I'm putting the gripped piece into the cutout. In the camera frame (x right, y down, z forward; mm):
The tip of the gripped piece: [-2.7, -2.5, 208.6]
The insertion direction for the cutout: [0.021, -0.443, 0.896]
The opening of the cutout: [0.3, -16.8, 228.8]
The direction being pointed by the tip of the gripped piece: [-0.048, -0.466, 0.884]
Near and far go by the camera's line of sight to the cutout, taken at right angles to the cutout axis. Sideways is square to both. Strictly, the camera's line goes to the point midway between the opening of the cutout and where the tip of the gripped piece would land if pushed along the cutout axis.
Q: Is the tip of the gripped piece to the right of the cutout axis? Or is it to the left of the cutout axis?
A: left
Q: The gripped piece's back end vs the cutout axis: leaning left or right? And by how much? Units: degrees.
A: 4° right
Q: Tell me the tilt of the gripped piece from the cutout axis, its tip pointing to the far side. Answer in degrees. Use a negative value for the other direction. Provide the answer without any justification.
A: -1
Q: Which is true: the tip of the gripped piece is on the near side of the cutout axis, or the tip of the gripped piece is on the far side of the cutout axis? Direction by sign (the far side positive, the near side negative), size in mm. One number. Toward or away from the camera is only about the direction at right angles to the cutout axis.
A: 4.0
